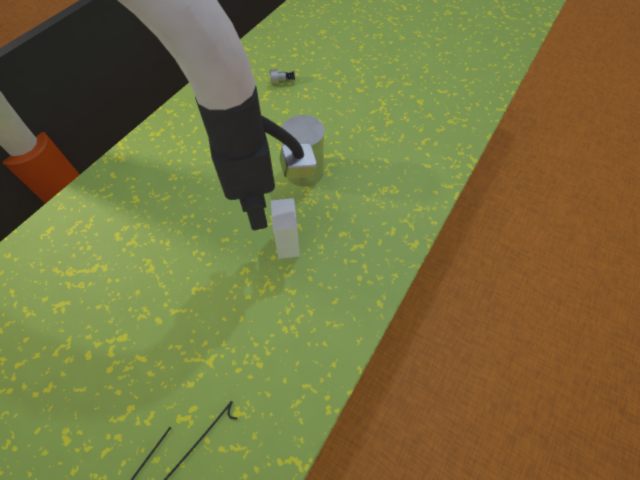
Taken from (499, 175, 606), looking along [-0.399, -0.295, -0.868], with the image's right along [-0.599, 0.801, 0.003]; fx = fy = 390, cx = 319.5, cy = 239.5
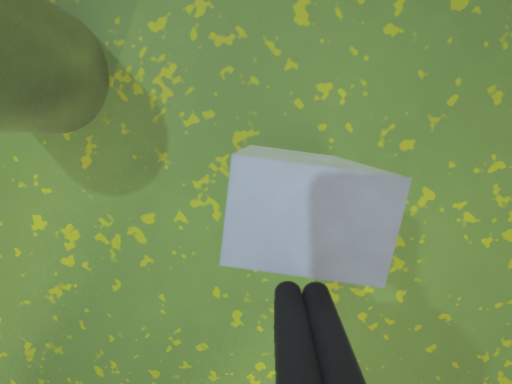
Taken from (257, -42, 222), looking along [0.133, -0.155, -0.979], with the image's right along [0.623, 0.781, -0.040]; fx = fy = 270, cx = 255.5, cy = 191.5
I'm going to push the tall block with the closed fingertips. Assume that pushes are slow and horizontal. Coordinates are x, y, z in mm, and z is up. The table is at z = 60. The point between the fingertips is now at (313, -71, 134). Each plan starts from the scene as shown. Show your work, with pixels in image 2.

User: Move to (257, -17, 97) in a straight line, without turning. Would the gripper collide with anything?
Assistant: Path of the gripper's tip: (300, 309) to (313, 98)
Height above the table: 74 mm to 37 mm
After 9 mm, a finger hits the tall block at (327, 279).
Answer: Yes.

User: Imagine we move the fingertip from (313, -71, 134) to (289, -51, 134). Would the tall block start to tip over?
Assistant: Center of mass: (295, 193)
Path: (300, 309) to (304, 227)
The push is 74 mm up, and the edge of the base is 17 mm past the center of mass.
Tipping takes table friction over about 0.2, and most tables have more.
Answer: Yes
